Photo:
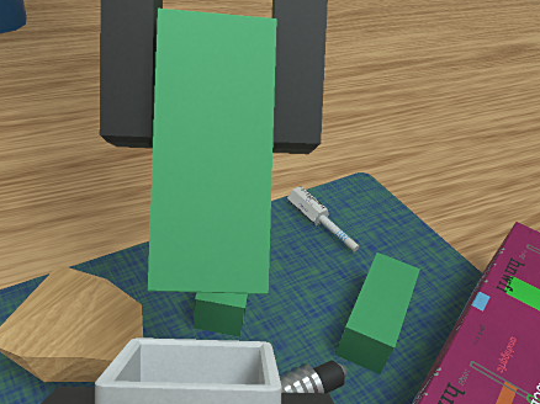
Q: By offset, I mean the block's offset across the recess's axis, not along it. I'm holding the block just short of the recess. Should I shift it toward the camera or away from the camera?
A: I should shift it toward the camera.
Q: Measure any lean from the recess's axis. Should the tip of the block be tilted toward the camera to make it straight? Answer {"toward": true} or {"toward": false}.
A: {"toward": false}
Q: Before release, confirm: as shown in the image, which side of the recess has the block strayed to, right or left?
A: Right
